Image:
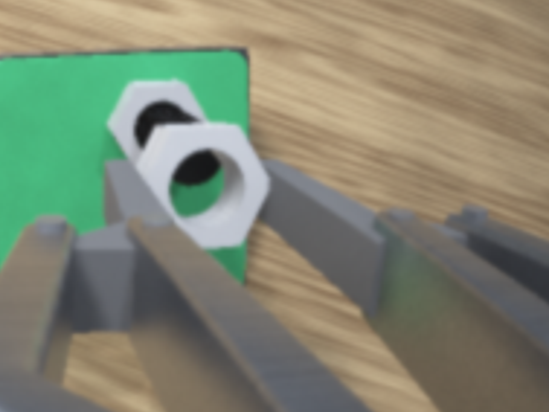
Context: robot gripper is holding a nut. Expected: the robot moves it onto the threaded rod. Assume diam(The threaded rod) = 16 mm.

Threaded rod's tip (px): (193, 155)
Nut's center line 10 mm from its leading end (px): (202, 186)
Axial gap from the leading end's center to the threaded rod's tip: 0.0071 m
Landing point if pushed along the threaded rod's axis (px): (182, 173)
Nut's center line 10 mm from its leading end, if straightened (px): (199, 191)
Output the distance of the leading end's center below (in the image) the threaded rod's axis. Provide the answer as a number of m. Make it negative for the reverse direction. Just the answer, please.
0.0045
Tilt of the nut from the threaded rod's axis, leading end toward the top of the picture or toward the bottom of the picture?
Down
